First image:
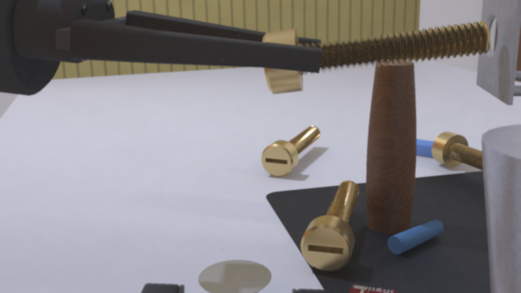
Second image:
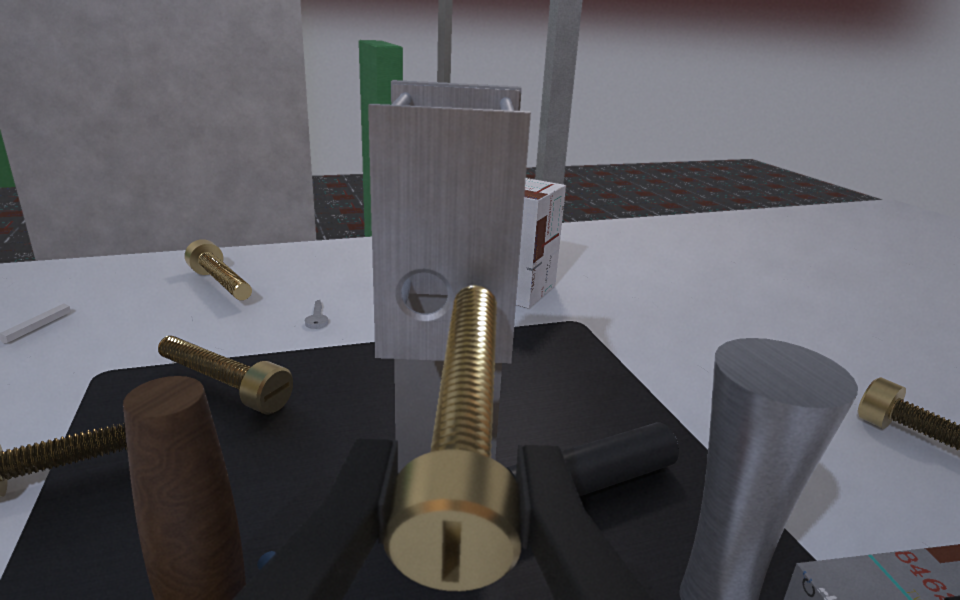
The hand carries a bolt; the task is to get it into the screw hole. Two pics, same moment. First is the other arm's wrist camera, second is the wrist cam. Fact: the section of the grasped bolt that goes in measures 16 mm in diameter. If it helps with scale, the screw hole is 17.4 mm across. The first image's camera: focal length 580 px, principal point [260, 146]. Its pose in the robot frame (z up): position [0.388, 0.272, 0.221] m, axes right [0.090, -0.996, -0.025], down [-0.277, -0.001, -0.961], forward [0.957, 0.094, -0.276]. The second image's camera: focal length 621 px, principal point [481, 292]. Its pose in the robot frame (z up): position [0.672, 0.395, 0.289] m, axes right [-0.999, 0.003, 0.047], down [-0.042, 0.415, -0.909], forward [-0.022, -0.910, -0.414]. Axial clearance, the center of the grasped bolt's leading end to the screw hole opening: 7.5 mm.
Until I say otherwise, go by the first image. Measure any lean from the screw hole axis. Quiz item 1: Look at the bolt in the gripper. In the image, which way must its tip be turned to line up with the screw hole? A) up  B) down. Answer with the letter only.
B
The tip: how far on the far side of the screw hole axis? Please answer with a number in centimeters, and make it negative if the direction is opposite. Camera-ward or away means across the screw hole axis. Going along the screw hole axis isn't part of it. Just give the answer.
-1.90
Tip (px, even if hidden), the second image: [475, 303]
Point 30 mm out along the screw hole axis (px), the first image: [428, 36]
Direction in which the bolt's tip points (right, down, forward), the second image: [0.04, -0.51, 0.86]
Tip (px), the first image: [486, 37]
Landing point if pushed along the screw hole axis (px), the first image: [502, 36]
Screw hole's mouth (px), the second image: [424, 295]
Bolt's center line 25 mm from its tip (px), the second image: [471, 343]
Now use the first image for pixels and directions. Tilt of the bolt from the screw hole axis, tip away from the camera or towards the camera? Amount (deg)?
3° towards
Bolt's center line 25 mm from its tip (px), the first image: [430, 44]
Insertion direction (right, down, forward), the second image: [0.00, -0.41, 0.91]
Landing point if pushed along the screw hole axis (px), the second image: [475, 294]
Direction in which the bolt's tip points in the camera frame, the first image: [0.98, -0.10, -0.16]
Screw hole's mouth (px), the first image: [490, 35]
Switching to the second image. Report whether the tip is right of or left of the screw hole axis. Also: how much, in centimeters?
1.89 cm right
